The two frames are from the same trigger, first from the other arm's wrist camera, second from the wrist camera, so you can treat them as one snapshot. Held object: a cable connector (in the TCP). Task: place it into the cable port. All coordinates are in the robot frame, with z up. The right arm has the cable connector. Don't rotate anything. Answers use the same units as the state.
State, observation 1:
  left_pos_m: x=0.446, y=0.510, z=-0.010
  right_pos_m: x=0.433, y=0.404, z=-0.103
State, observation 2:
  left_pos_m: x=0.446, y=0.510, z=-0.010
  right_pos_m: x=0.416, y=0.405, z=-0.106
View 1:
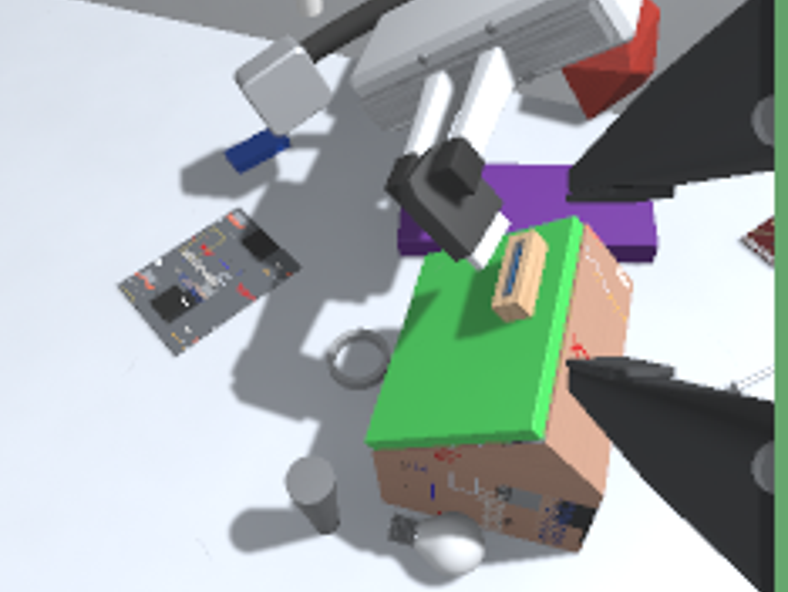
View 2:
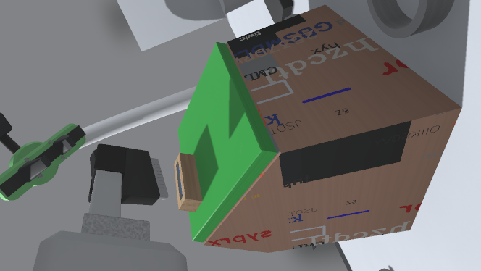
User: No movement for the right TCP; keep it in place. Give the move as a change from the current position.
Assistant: x=0.000, y=0.000, z=0.000
